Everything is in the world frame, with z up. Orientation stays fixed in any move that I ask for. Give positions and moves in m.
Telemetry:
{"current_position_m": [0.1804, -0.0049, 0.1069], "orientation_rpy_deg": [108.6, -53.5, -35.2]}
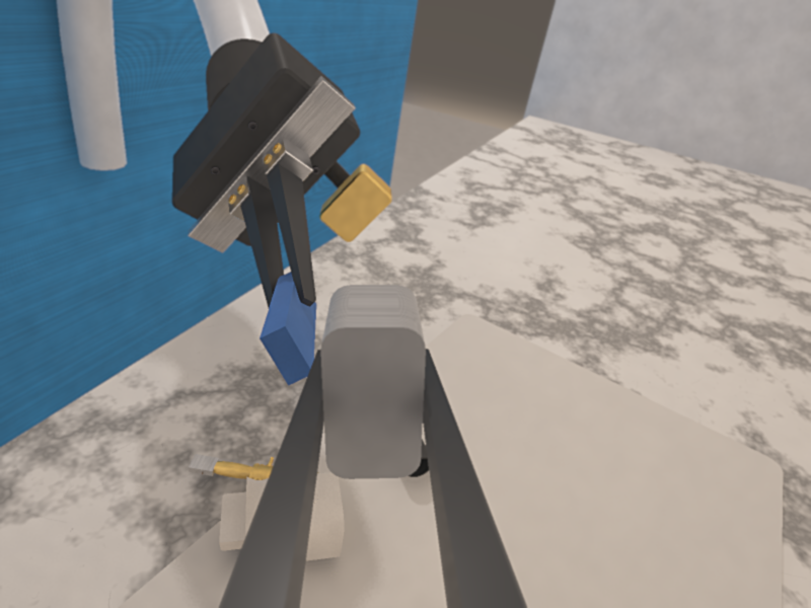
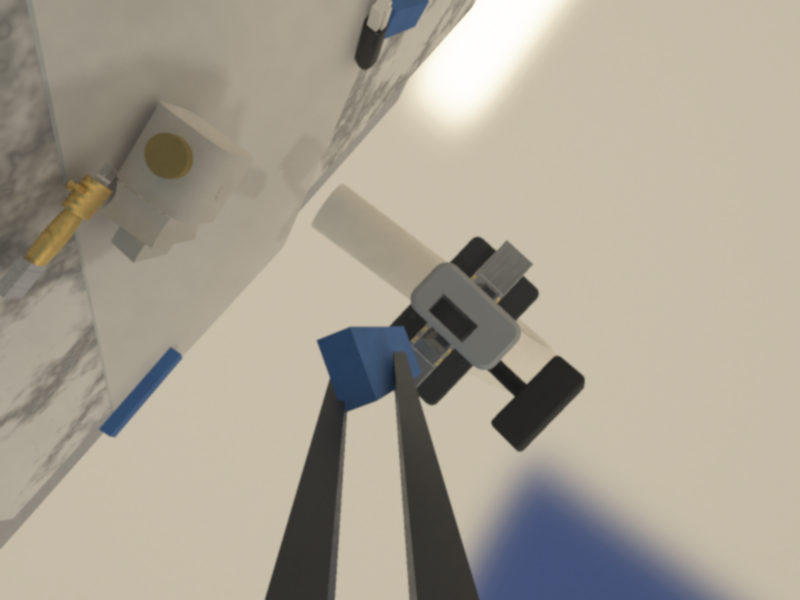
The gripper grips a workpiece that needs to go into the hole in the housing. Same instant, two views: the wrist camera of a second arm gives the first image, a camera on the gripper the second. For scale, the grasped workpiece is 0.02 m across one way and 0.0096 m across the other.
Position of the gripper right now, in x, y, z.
[0.1804, -0.0049, 0.1069]

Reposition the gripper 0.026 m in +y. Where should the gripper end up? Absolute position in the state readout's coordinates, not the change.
[0.1804, 0.0211, 0.1069]
